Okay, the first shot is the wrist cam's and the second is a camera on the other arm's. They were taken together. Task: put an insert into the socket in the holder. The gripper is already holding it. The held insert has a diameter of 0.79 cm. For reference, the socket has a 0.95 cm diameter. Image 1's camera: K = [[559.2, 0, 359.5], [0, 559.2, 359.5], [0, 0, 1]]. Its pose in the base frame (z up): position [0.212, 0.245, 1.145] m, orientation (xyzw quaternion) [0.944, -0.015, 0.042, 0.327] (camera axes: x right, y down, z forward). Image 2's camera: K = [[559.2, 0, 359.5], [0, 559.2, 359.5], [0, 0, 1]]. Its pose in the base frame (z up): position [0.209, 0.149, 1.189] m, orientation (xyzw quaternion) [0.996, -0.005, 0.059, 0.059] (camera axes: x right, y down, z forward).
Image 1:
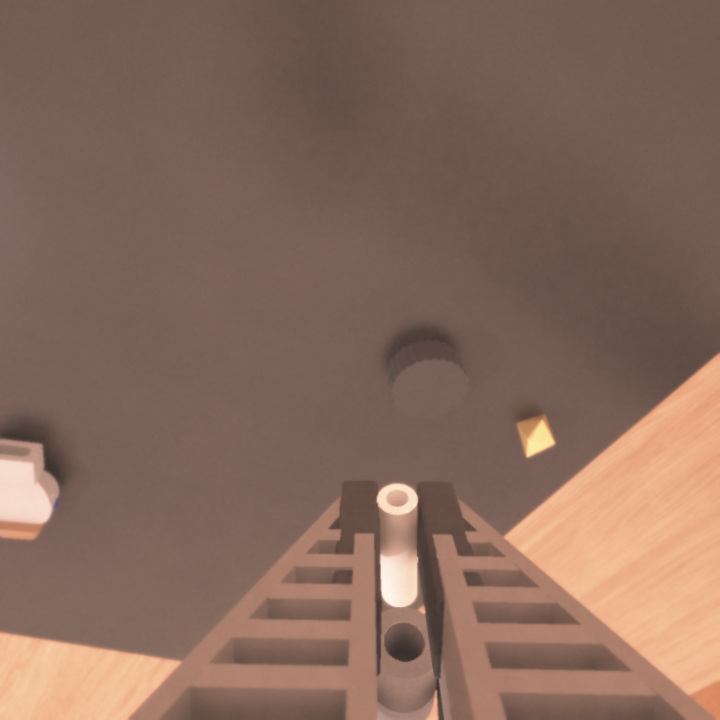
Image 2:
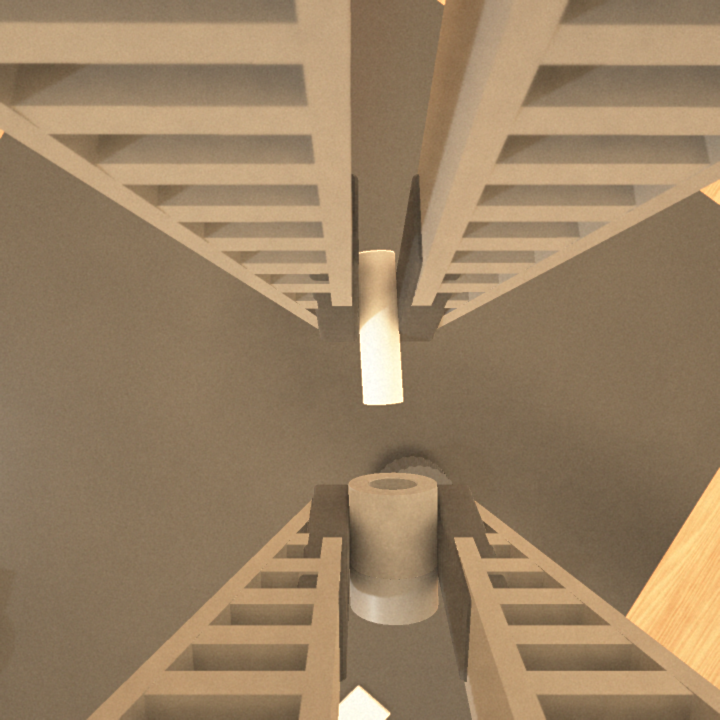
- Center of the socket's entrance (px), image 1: (404, 640)
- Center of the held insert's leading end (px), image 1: (399, 591)
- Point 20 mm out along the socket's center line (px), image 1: (407, 588)
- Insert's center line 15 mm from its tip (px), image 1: (398, 547)
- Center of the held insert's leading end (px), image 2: (383, 402)
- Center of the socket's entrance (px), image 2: (392, 483)
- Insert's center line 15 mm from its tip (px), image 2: (379, 327)
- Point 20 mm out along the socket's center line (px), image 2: (391, 381)
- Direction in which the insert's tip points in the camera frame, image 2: [0.06, 1.00, 0.04]
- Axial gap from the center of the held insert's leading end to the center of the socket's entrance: 0.0158 m
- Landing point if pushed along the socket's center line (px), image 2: (384, 480)
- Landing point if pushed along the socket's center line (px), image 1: (397, 631)
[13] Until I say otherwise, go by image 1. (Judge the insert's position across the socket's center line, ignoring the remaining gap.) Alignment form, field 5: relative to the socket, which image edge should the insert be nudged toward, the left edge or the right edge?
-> Right edge
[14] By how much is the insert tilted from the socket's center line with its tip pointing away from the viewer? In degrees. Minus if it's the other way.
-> 0
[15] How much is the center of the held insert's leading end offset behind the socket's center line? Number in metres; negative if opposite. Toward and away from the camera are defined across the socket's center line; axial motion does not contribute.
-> +0.0022
